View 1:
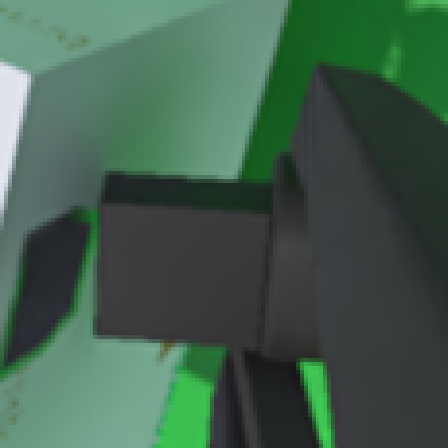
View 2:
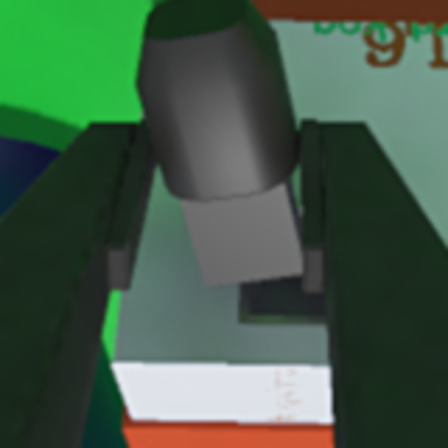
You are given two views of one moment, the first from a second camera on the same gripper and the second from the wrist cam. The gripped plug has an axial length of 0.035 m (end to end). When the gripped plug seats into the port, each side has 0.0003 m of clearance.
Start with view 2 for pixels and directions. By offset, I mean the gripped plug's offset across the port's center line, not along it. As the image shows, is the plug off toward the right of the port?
No
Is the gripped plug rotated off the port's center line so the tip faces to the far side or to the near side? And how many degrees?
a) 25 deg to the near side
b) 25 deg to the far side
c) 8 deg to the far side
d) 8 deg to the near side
a
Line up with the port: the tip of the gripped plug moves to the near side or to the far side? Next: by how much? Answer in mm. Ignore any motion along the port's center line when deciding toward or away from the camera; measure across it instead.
2 mm to the near side
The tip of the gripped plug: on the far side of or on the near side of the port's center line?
far side
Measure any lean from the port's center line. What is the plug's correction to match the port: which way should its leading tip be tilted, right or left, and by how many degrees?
Left, 10 degrees
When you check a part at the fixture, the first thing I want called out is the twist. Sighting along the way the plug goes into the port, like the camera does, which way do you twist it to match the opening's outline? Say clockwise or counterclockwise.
clockwise
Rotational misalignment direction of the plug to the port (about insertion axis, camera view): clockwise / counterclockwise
counterclockwise
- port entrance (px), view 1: (49, 287)
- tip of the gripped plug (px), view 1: (101, 243)
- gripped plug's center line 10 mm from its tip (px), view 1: (217, 251)
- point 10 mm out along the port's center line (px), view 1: (146, 335)
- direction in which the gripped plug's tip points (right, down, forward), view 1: [-0.99, -0.07, 0.10]
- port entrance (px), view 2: (299, 273)
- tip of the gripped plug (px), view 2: (257, 251)
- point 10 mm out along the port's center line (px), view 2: (300, 239)
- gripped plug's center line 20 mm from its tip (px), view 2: (223, 122)
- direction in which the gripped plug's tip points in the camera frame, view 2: [0.19, 0.87, 0.46]
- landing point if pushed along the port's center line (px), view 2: (257, 262)
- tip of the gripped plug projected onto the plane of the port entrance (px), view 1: (70, 228)
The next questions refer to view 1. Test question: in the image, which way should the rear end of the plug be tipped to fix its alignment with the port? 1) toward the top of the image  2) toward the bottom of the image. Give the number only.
2
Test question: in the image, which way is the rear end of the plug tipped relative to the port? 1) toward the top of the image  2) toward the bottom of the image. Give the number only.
1
